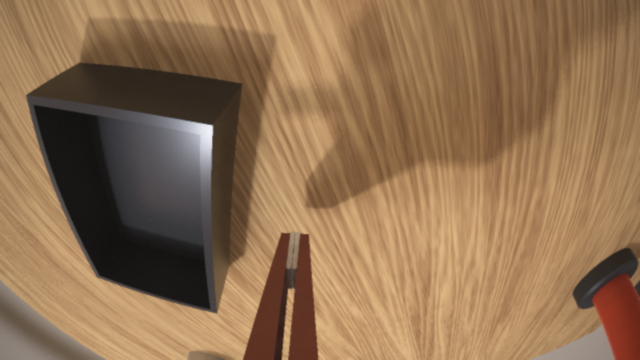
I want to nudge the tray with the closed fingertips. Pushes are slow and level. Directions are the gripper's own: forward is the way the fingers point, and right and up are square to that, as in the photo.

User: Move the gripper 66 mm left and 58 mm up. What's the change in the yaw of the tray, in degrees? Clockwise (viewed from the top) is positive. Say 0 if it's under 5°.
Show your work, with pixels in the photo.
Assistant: The push goes from (295, 243) to (133, 135).
In the photo, it goes mostly left.
The center of mass is at (147, 197). Projected to the push's height, it's at (140, 209).
The push's line passes above the center of mass.
Pushing left, above the center of mass, turns it counterclockwise.
Answer: -35
